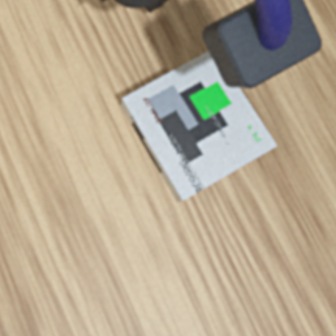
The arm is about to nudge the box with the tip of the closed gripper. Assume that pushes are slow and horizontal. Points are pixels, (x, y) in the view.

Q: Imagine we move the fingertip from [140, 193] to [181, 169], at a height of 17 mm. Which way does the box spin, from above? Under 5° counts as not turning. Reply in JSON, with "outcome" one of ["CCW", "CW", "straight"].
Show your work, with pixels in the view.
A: In the view, it goes mostly right.
The center of mass is at [195, 125].
The push's line passes below the center of mass.
Pushing right, below the center of mass, turns it counterclockwise.
Answer: {"outcome": "CCW"}
